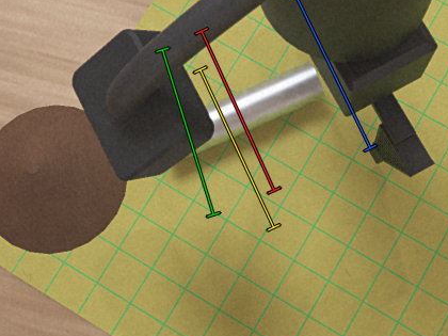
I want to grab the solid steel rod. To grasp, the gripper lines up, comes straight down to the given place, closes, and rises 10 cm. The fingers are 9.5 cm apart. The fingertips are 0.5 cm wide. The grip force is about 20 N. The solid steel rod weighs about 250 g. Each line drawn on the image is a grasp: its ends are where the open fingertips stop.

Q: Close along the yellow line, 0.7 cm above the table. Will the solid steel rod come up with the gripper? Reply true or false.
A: true
